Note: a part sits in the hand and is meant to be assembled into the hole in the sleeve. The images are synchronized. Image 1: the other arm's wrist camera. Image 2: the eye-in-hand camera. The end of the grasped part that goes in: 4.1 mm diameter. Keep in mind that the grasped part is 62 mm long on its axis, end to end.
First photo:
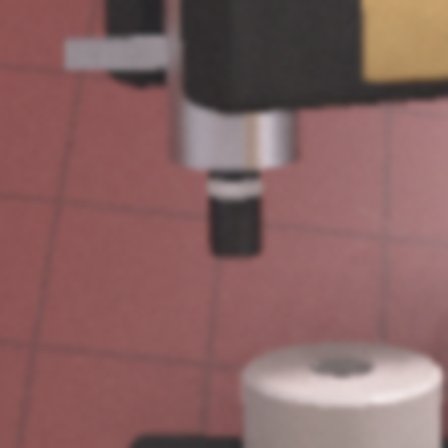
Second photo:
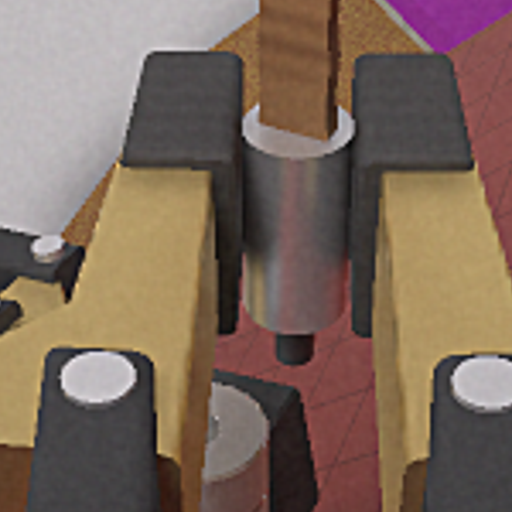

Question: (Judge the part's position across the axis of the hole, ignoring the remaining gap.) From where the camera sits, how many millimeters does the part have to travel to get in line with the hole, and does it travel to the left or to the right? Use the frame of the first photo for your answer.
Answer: 7.8 mm, to the right
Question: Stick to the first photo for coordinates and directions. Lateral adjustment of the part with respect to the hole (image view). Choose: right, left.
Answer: Right
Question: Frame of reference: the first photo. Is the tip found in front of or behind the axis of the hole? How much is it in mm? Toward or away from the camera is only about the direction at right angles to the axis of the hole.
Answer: 7.2 mm behind
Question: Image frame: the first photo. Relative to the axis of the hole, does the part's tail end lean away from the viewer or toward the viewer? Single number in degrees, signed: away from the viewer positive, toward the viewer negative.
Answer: 0
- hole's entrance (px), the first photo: (342, 368)
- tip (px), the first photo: (235, 253)
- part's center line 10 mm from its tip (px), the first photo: (233, 123)
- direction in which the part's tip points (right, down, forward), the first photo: [0.00, 0.98, 0.21]
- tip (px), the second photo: (294, 353)
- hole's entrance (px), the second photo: (197, 427)
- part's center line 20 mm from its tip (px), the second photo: (296, 198)
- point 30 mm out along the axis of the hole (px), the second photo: (186, 198)
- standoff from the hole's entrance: 7.0 mm
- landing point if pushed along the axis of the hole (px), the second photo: (293, 399)
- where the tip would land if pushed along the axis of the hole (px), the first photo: (237, 341)
